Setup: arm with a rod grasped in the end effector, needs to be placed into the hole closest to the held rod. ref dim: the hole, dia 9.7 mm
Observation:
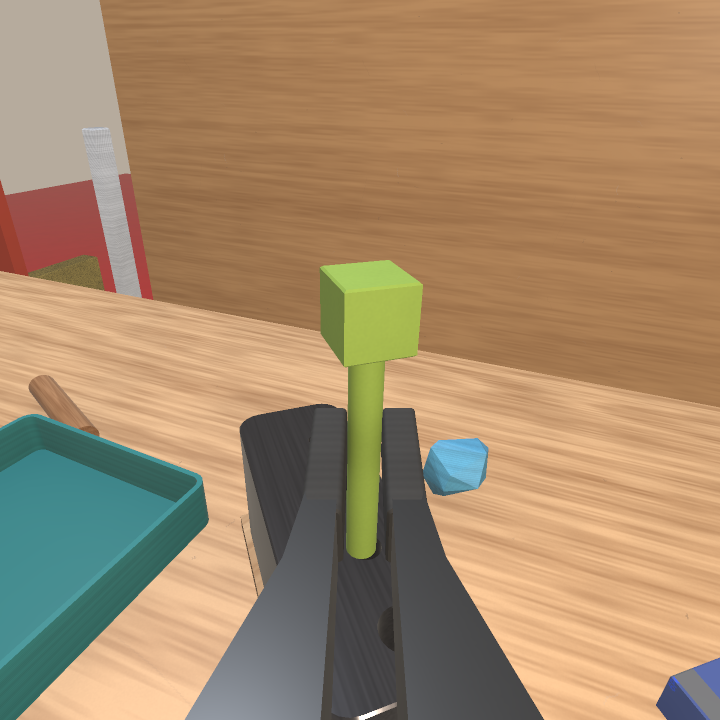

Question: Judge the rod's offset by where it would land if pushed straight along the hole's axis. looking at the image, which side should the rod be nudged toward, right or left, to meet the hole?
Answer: right
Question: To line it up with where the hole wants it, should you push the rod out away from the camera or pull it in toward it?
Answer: Push out
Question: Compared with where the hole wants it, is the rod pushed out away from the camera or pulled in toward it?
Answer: Pulled in
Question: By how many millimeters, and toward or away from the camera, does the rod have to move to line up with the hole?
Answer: 4.3 mm away from the camera.
